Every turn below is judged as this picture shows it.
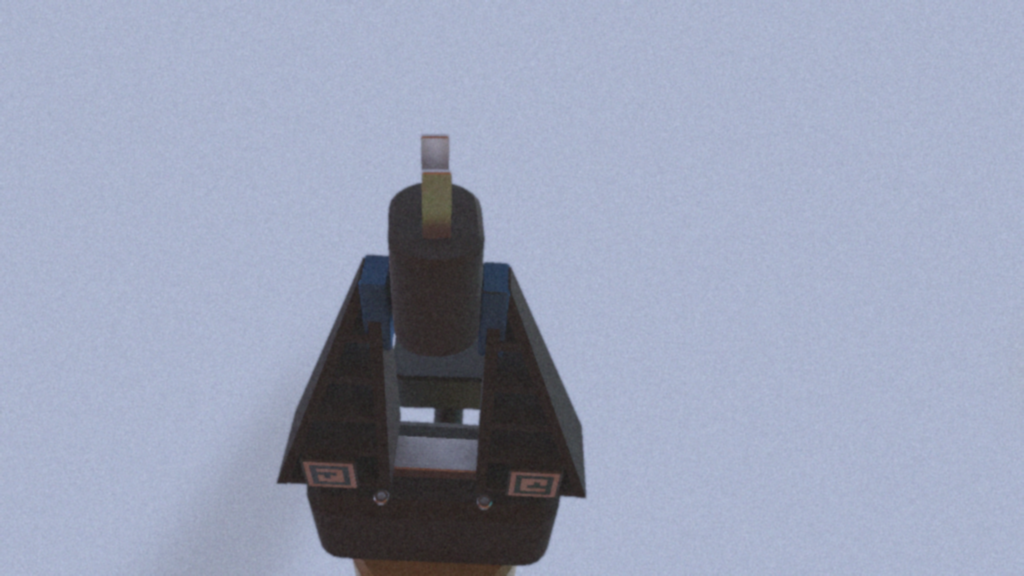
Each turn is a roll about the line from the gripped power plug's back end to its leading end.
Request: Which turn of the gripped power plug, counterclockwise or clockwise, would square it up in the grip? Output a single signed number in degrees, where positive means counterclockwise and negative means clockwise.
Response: -6

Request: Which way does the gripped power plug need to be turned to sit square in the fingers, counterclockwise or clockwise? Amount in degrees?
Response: 6 deg clockwise
